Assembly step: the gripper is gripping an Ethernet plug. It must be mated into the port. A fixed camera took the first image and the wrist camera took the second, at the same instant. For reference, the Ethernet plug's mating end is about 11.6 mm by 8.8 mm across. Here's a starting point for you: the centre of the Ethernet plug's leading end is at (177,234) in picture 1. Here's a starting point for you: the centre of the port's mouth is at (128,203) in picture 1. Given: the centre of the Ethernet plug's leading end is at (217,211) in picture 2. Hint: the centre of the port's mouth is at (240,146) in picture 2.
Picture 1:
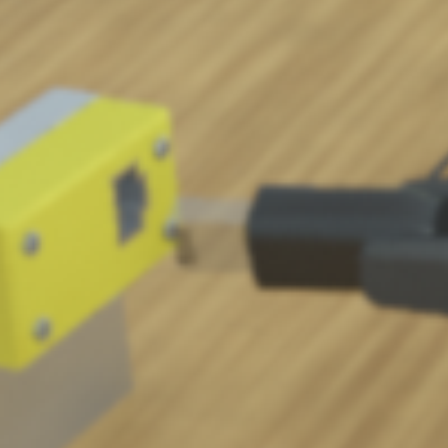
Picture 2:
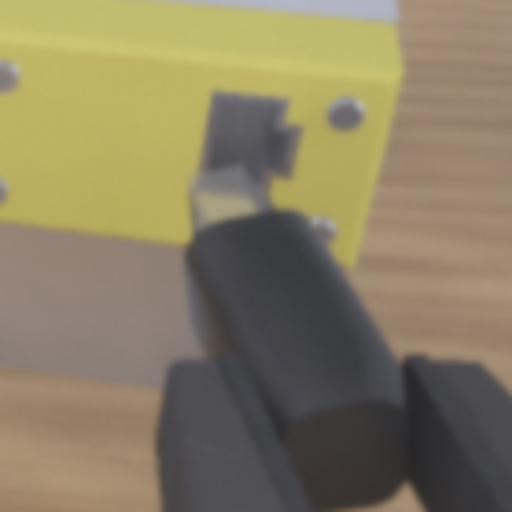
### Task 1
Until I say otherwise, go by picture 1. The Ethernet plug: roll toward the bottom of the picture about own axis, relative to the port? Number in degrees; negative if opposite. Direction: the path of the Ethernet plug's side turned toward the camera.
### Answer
13.6
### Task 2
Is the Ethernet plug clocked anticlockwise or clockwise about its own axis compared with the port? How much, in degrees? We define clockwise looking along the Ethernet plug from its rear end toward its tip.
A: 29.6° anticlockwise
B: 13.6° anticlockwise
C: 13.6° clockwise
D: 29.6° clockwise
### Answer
B
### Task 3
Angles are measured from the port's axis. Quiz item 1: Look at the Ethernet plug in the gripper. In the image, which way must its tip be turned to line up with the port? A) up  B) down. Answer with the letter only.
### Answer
A
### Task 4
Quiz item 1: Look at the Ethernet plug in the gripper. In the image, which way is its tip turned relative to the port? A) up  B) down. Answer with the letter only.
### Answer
B
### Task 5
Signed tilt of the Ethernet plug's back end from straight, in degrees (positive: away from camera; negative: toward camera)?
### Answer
+13.4°
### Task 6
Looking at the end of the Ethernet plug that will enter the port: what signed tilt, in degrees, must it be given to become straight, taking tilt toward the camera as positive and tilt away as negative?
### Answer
-13.4°
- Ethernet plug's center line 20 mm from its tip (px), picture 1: (285,237)
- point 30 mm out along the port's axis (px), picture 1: (271,227)
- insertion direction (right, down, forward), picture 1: [-0.87, -0.10, 0.48]
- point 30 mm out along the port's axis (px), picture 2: (237,266)
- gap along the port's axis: 11.2 mm
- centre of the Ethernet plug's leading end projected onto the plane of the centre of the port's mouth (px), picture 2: (219,169)
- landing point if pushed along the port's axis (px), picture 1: (124,225)
